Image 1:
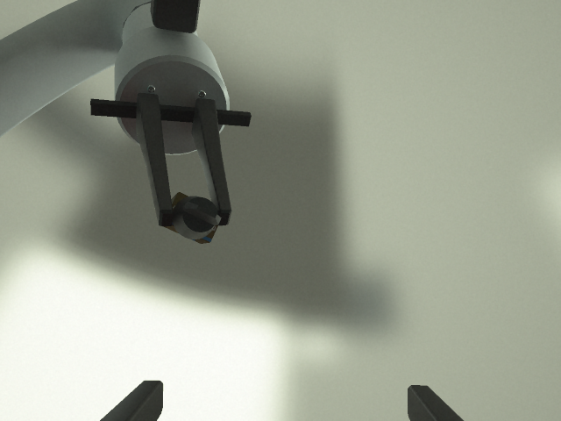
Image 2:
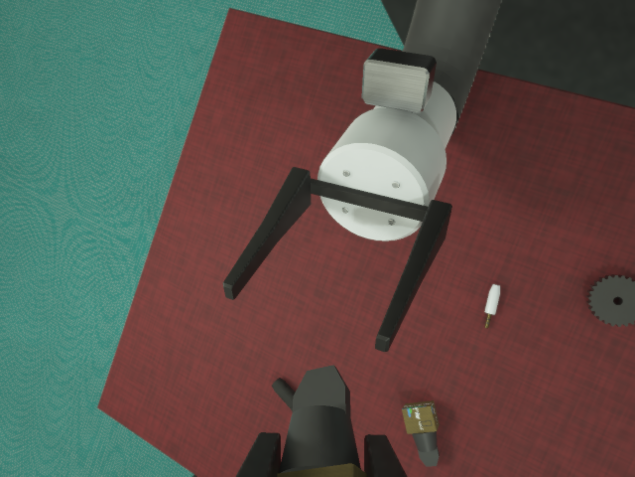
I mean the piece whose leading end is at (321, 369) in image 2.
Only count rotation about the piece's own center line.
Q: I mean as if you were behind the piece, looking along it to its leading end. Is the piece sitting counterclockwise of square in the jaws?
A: yes

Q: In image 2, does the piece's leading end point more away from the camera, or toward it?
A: away

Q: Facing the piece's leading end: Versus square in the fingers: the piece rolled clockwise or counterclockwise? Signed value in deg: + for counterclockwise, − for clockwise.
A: -26
